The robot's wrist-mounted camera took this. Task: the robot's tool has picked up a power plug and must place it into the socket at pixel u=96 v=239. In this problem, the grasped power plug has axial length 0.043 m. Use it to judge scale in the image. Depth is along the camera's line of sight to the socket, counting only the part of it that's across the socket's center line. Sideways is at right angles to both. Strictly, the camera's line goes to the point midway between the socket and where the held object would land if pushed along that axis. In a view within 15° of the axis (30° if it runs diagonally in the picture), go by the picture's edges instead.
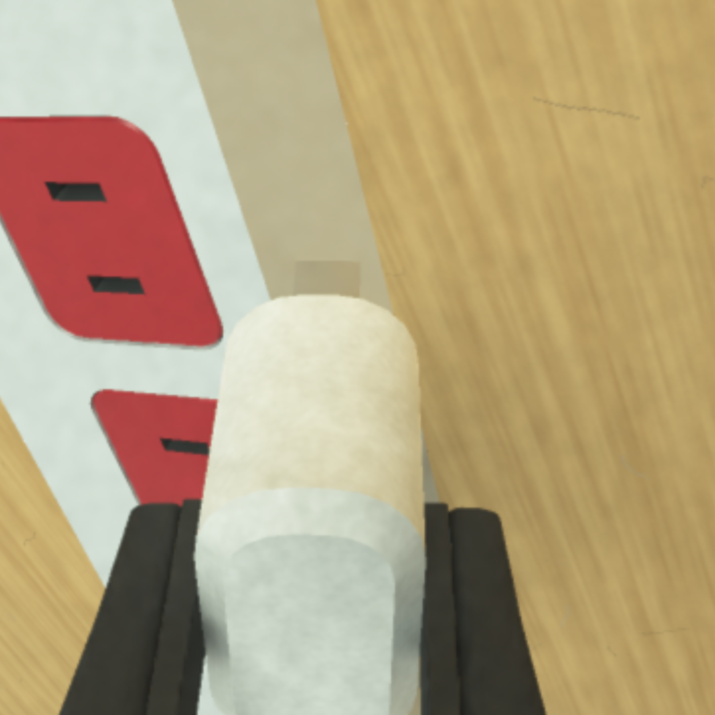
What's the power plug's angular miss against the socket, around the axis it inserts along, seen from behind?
12.5 degrees clockwise

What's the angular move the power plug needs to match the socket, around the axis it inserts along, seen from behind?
12.5 degrees counterclockwise

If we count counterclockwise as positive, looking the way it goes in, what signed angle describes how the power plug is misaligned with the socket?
-12.5°

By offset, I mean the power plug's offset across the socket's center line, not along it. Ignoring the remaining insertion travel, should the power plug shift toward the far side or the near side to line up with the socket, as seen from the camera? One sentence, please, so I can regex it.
It should shift toward the far side.

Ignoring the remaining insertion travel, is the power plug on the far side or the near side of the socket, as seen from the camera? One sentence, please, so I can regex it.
It is on the near side.

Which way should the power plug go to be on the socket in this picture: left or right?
left

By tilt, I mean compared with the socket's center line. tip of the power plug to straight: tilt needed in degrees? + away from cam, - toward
-15.3°

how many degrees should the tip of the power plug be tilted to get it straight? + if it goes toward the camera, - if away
+15.3°

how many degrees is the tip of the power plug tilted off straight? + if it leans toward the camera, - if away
-15.3°

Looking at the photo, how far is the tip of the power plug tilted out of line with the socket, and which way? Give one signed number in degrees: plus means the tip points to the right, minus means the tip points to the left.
-13.2°

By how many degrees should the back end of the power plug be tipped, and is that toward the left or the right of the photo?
13.2°, toward the left.
